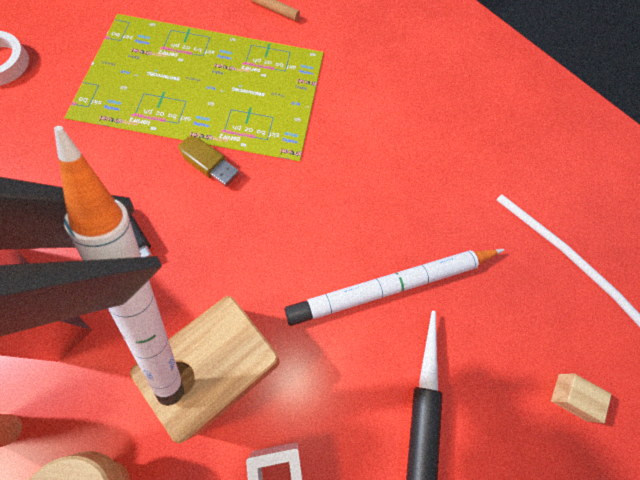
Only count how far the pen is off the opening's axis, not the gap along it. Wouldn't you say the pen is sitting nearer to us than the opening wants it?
No

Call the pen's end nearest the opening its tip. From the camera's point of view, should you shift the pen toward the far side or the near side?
The near side

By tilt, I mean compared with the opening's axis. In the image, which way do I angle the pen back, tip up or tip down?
Tip up

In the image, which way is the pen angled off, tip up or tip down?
Tip down

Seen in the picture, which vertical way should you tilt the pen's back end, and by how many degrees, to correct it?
Down, 17°

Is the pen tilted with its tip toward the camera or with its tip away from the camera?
It's tilted 6° with its tip away from the camera.

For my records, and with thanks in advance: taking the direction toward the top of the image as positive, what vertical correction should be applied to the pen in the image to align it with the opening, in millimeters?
+5.4 mm

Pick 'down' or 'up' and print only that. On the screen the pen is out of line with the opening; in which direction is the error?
down
